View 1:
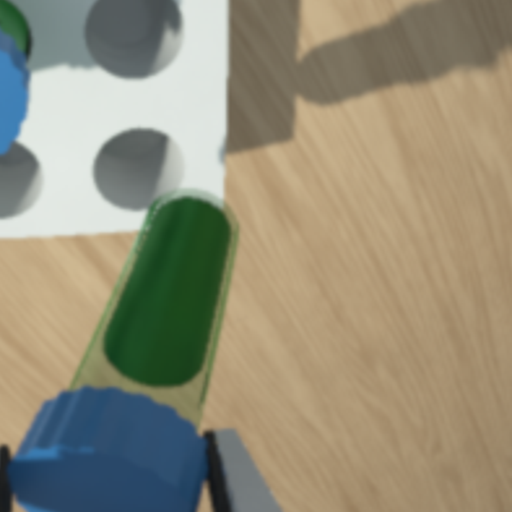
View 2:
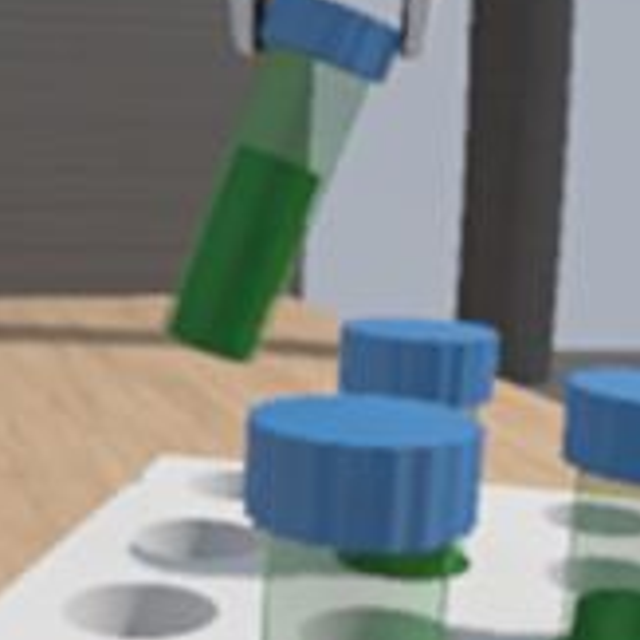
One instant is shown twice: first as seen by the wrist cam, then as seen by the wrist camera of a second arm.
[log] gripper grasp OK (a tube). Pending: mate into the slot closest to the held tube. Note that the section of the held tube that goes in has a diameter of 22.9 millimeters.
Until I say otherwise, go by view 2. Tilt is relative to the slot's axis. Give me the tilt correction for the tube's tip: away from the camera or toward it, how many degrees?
Toward the camera, 4°

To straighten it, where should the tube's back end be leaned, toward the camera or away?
It should be leaned away from the camera.

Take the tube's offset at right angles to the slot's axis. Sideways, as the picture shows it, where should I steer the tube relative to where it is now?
Further right

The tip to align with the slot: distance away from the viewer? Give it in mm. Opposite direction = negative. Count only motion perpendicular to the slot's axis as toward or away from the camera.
-2.6

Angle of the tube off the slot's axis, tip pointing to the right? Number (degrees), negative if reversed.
-19

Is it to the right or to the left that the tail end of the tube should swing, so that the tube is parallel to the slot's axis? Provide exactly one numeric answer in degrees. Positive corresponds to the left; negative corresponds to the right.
19

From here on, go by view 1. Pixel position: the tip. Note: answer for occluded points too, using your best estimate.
(192, 227)

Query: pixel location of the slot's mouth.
(139, 170)

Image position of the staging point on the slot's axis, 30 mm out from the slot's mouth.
(152, 227)

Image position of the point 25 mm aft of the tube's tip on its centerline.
(172, 292)

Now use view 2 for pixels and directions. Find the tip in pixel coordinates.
(208, 344)

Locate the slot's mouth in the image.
(244, 485)

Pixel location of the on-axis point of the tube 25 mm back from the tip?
(249, 239)

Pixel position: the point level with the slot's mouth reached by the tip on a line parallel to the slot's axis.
(204, 481)

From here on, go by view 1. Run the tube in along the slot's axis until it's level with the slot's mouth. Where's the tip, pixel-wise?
(172, 169)

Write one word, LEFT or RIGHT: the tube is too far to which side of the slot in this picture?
RIGHT

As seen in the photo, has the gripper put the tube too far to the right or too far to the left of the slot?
It has put it too far to the right.

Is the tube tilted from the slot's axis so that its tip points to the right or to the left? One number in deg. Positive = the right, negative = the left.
19
